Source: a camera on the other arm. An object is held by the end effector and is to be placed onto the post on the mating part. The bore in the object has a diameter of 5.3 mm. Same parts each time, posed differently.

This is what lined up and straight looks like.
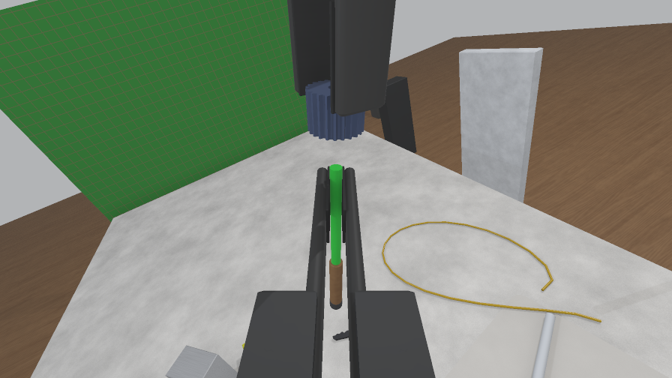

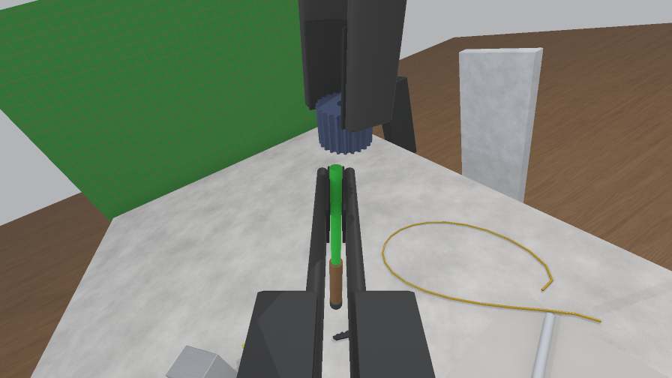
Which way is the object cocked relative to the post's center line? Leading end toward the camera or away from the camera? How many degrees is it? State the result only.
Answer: Away, 6°
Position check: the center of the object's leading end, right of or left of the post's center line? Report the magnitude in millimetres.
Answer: Right, 3.6 mm
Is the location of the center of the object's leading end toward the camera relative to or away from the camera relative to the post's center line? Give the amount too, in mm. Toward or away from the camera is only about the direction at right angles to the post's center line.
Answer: Away, 2.6 mm
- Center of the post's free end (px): [335, 167]
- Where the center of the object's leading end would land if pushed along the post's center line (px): [345, 164]

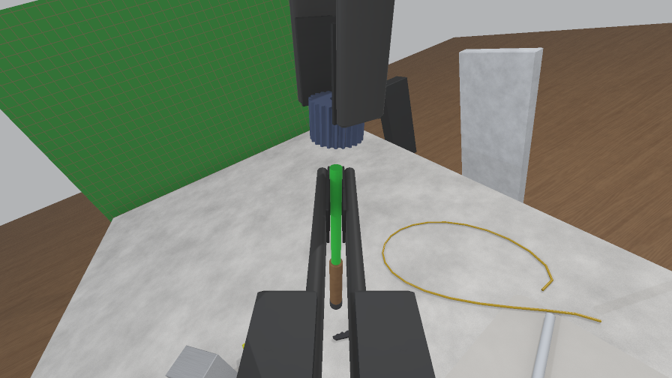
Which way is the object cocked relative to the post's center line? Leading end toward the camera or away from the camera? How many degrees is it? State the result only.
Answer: Toward, 1°
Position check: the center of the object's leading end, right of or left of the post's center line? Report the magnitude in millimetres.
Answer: Right, 0.3 mm
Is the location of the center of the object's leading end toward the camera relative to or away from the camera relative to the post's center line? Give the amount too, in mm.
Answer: Away, 2.8 mm
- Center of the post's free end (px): [335, 167]
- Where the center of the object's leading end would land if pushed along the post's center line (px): [336, 163]

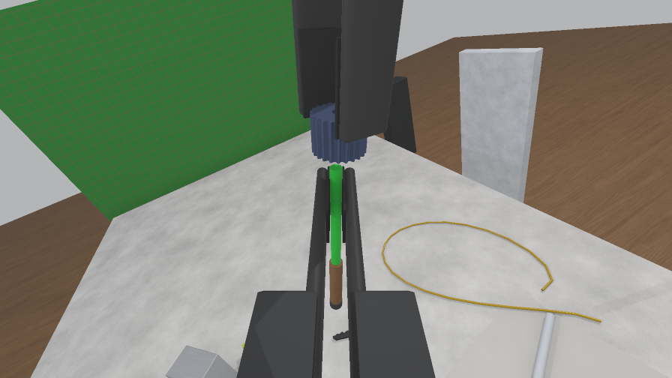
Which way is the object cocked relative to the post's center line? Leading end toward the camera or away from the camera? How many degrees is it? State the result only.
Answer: 0°
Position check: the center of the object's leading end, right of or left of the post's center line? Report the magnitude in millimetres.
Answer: Right, 1.2 mm
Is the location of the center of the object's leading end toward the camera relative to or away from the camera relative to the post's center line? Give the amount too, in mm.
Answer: Toward, 1.9 mm
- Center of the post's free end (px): [335, 167]
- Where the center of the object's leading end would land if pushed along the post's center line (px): [338, 169]

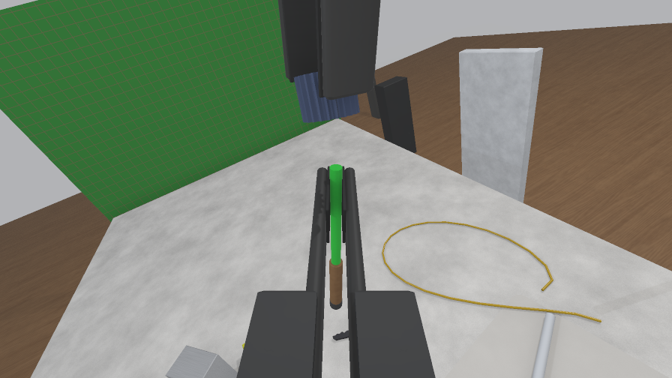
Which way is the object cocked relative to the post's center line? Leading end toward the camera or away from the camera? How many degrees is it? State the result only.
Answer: Toward, 16°
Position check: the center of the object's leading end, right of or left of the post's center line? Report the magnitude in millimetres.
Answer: Left, 1.6 mm
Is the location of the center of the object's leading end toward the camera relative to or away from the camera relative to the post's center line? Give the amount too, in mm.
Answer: Toward, 0.1 mm
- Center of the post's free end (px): [335, 167]
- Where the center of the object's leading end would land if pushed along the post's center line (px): [331, 167]

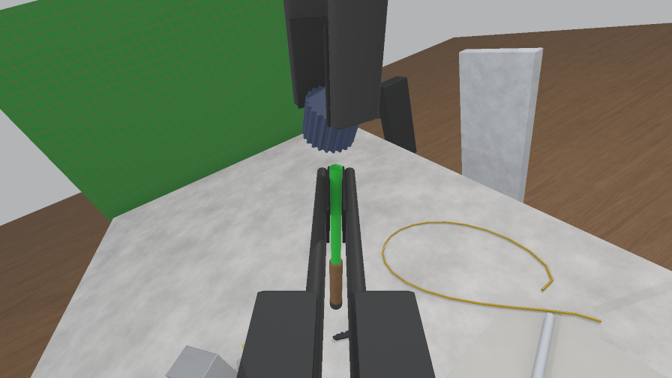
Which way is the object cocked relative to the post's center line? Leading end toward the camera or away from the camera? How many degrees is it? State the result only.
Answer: Away, 17°
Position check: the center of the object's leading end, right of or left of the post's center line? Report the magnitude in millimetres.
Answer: Left, 2.9 mm
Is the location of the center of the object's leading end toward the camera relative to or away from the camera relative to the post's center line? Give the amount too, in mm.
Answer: Away, 4.7 mm
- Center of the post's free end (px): [335, 167]
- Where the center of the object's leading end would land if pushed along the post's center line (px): [328, 161]

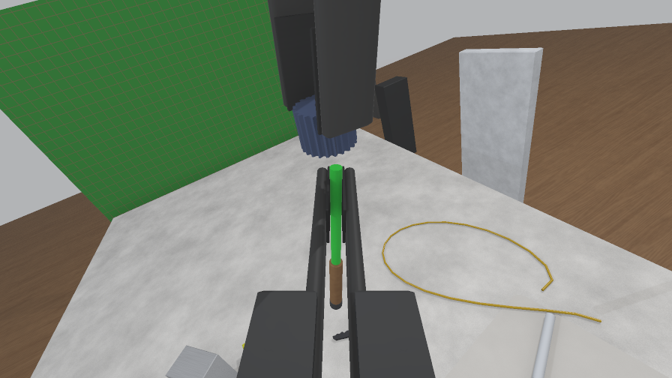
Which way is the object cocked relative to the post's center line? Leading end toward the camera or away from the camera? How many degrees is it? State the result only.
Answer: Away, 3°
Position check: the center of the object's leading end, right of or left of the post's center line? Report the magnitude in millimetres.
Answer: Left, 2.5 mm
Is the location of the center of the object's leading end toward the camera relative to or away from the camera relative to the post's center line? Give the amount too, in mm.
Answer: Toward, 3.1 mm
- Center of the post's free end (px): [335, 167]
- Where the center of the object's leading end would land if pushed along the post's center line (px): [329, 171]

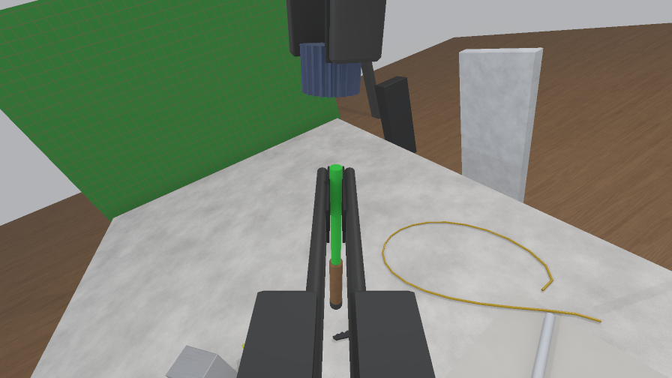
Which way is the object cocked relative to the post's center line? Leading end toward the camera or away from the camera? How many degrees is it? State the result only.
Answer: Toward, 5°
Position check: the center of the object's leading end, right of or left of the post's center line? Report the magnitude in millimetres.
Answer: Left, 1.7 mm
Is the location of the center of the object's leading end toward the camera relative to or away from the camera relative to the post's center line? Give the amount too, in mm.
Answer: Away, 4.9 mm
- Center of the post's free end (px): [335, 167]
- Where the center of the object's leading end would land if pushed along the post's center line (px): [331, 161]
